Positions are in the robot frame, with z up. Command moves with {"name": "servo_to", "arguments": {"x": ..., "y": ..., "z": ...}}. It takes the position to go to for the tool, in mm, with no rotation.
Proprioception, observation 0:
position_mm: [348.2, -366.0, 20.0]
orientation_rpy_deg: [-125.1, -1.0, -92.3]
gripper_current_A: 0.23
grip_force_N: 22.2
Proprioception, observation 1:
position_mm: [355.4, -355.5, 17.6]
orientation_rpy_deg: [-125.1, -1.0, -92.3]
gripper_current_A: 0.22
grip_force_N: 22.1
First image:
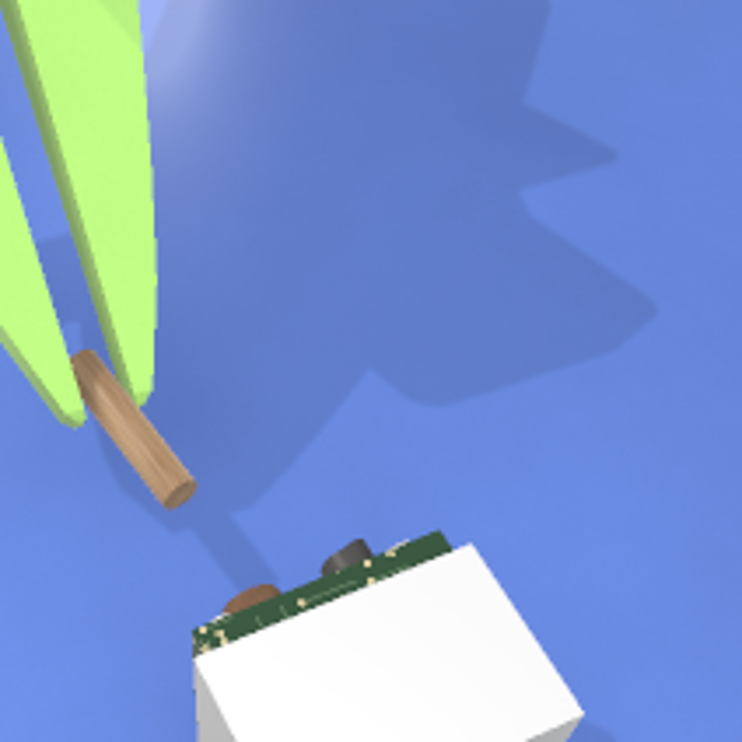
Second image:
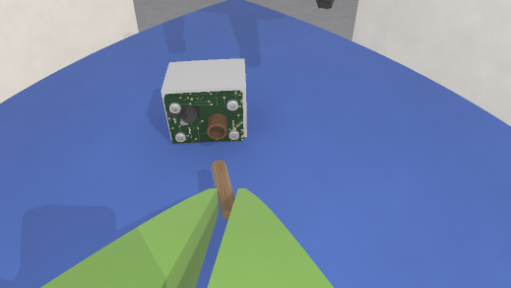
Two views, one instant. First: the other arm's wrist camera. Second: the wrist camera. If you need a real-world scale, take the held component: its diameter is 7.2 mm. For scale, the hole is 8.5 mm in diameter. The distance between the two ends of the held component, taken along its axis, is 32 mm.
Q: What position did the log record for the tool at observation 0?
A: [348.2, -366.0, 20.0]
